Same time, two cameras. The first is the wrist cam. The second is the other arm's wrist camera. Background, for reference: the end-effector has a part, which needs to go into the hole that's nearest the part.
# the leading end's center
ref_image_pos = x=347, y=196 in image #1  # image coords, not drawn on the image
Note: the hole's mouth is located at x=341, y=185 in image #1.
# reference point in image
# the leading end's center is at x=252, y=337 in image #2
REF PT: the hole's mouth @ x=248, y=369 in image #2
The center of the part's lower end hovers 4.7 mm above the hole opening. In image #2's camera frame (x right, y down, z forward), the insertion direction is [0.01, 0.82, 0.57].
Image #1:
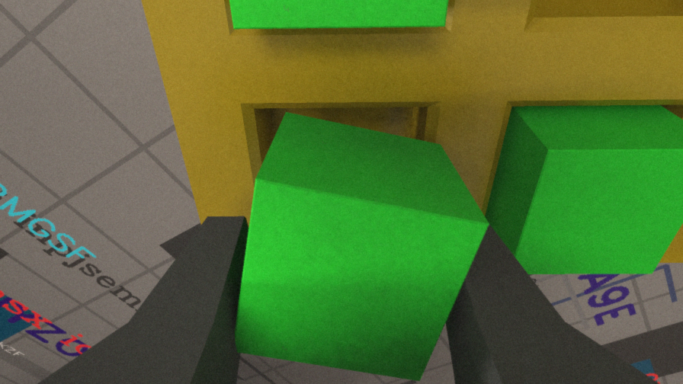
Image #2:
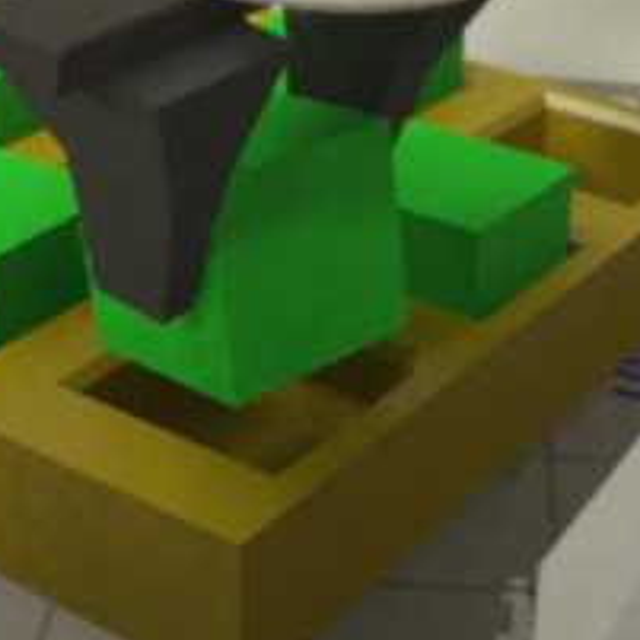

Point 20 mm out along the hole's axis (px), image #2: x=248, y=244
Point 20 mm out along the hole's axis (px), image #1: x=341, y=246

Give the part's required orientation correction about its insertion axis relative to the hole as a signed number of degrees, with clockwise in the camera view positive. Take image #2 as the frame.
-13°

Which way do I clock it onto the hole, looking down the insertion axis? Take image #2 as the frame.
Counterclockwise
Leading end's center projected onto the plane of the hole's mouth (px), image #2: x=252, y=365

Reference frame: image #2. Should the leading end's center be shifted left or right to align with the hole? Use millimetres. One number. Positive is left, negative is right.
0.6

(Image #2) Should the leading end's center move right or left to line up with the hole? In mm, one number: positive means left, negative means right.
0.6
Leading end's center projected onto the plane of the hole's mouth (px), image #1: x=346, y=184

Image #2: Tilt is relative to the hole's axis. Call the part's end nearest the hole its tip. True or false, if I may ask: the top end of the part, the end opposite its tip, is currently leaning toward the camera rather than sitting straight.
False

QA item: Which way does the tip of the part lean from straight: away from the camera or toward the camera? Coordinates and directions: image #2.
The tip leans 5° toward the camera.
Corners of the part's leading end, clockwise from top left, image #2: x=101, y=347, x=266, y=276, x=408, y=327, x=237, y=409

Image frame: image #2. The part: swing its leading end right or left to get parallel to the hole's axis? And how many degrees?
Left, 7°

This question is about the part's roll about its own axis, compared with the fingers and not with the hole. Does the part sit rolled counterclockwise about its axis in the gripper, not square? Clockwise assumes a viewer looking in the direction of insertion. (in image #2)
No

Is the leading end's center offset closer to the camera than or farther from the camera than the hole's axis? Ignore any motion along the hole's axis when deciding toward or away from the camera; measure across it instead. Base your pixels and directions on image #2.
Farther

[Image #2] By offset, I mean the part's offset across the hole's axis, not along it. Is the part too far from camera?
Yes
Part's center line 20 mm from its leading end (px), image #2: x=235, y=205
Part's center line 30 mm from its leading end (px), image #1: x=348, y=290
